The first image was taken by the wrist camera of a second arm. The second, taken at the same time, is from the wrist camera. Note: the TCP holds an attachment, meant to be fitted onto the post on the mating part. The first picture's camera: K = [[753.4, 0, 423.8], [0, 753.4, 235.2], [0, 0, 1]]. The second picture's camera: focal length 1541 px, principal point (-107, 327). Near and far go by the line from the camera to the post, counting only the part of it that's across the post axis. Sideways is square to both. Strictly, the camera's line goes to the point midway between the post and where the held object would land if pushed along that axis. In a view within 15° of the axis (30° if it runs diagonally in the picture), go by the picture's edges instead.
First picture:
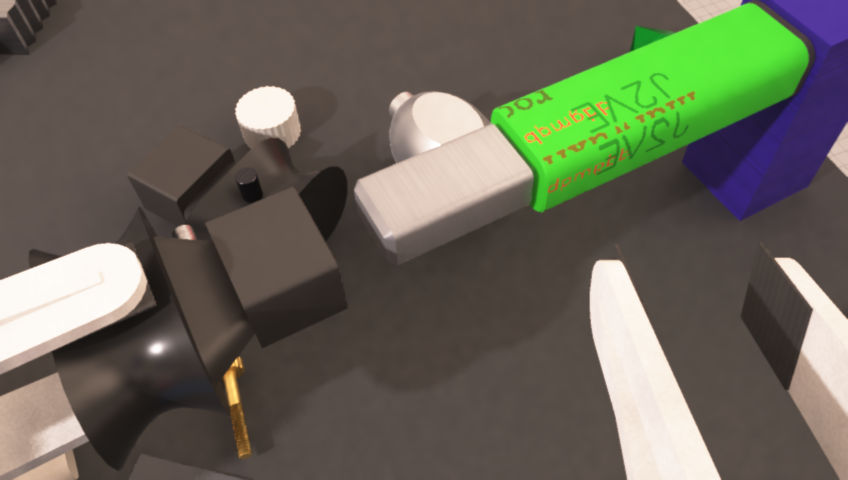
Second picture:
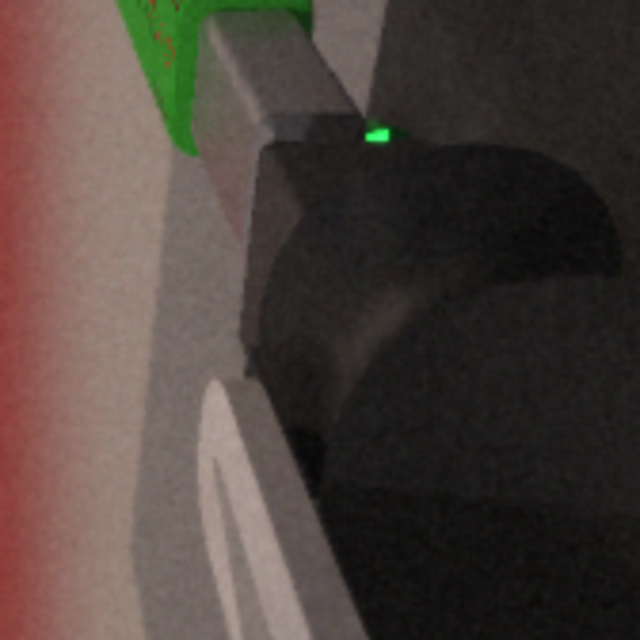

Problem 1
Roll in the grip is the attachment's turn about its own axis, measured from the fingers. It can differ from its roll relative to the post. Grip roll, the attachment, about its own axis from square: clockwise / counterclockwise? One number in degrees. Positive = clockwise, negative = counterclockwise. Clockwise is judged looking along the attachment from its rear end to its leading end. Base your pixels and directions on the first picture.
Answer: 0
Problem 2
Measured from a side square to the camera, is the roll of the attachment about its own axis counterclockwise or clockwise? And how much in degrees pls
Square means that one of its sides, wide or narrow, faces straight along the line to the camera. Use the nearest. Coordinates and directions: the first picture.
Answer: counterclockwise, 35 degrees
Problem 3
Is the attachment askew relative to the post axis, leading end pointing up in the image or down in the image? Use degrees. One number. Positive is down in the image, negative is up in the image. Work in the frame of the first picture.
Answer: 0
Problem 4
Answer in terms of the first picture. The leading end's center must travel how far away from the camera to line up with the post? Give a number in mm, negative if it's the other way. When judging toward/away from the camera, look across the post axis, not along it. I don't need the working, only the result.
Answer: 0.0
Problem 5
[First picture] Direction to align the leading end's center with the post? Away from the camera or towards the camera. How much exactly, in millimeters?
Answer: 0.0 mm
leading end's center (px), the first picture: (321, 247)
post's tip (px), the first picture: (370, 225)
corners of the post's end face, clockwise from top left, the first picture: (353, 189), (384, 238), (387, 262), (357, 214)
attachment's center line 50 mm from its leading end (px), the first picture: (126, 333)
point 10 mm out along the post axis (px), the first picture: (334, 241)
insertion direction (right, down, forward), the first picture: [0.88, -0.40, 0.25]
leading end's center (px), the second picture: (333, 244)
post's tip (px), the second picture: (306, 196)
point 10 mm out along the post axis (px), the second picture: (325, 231)
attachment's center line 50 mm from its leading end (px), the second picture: (465, 487)
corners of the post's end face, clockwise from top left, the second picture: (273, 134), (357, 132), (339, 255), (258, 257)
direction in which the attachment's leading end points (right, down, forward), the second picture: [0.00, -0.50, 0.86]
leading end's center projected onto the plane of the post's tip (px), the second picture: (306, 196)
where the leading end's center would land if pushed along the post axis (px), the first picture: (370, 225)
